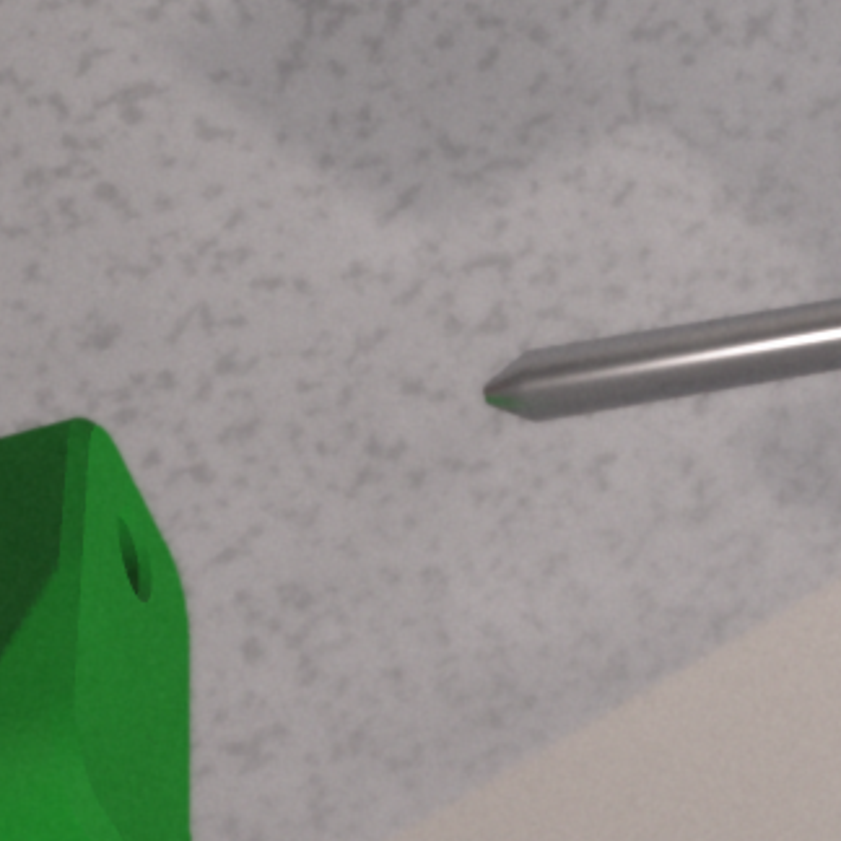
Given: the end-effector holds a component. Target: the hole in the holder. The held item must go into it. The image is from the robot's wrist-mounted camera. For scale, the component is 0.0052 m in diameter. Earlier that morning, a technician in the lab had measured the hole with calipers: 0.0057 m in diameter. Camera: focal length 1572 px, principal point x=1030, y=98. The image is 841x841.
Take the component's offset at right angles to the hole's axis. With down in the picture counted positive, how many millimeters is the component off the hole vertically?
-3.8 mm

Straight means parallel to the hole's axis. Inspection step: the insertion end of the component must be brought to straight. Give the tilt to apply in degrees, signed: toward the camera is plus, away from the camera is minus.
9°

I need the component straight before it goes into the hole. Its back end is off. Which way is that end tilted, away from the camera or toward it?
Toward the camera.

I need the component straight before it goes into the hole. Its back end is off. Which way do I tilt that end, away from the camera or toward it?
Away from the camera.

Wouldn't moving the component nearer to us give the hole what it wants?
No

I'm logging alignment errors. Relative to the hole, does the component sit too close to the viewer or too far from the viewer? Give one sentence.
It sits too close to the viewer.

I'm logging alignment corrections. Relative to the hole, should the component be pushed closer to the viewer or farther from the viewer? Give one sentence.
It should be pushed farther from the viewer.

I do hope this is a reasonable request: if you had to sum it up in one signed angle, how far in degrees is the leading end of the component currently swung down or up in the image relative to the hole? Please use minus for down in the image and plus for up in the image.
+7°

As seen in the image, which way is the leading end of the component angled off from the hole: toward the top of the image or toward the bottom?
top

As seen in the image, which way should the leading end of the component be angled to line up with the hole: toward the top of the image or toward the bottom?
bottom
